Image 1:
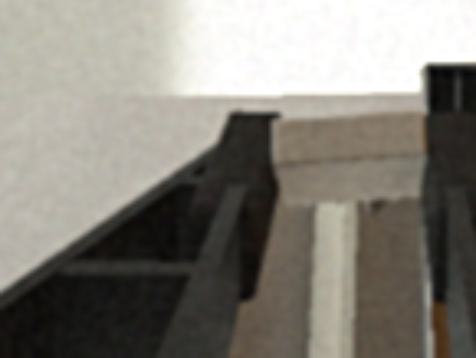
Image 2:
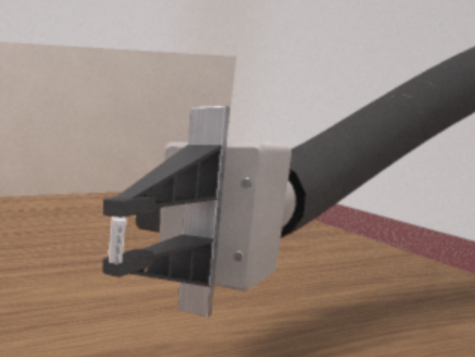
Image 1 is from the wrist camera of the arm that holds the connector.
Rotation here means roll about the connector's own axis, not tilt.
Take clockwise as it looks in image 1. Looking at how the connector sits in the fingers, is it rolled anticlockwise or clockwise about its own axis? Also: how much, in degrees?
5° anticlockwise

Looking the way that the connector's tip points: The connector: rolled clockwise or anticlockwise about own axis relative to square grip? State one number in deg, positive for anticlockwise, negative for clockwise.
+5

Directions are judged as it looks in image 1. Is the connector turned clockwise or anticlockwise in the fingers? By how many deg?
5° anticlockwise
